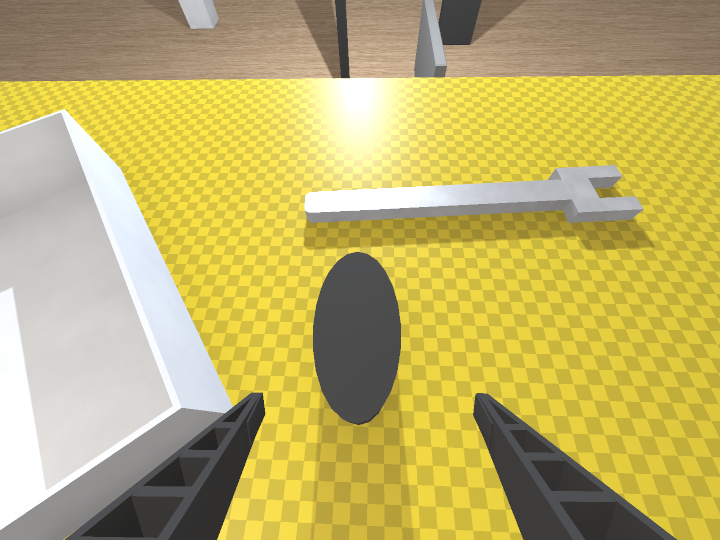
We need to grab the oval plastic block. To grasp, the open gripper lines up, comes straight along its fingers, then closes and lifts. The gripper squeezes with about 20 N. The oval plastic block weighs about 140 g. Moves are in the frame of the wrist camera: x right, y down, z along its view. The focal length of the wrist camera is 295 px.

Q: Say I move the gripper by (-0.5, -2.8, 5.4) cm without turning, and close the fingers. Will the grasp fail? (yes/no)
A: no
